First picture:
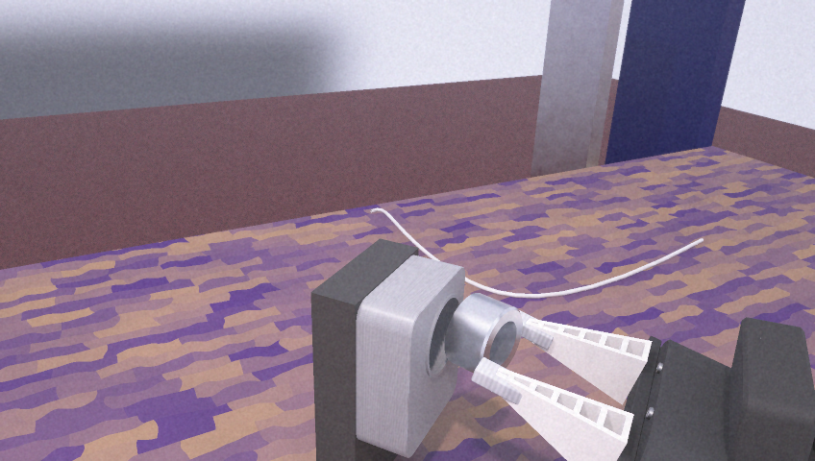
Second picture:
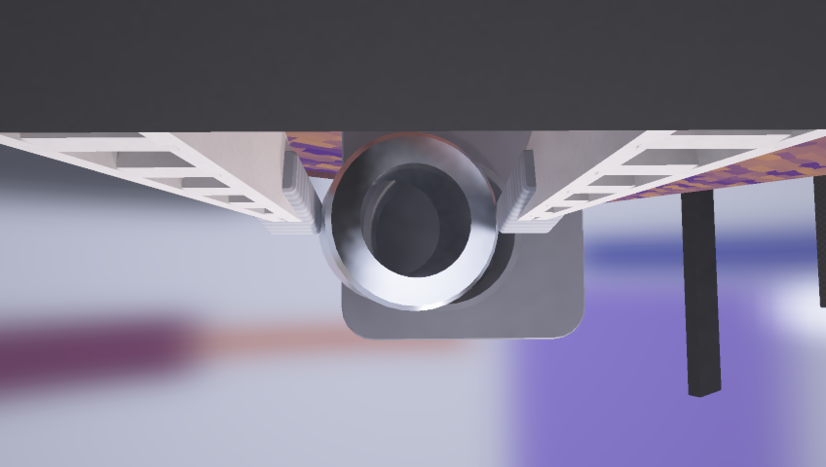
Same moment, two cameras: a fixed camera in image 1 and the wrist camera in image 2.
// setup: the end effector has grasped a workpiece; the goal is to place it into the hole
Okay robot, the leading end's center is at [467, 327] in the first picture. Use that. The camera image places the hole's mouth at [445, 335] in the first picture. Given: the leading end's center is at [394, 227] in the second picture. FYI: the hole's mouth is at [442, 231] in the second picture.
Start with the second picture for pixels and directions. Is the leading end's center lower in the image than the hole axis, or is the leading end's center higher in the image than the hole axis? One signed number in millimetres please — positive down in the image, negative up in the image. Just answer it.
-0.4
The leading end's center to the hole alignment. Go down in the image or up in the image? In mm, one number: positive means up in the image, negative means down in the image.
-0.4
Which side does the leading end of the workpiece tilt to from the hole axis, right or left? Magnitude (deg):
14° left
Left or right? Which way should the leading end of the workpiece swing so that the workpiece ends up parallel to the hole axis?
right
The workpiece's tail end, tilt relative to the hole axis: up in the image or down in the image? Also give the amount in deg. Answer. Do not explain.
0°
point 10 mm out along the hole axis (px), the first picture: [465, 341]
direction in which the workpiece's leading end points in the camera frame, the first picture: [-0.76, -0.28, 0.58]
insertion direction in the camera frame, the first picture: [-0.90, -0.21, 0.39]
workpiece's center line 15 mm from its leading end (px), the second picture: [410, 222]
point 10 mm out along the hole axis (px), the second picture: [445, 228]
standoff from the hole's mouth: 6.4 mm
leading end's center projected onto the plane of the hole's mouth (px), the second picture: [395, 229]
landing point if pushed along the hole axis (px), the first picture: [454, 324]
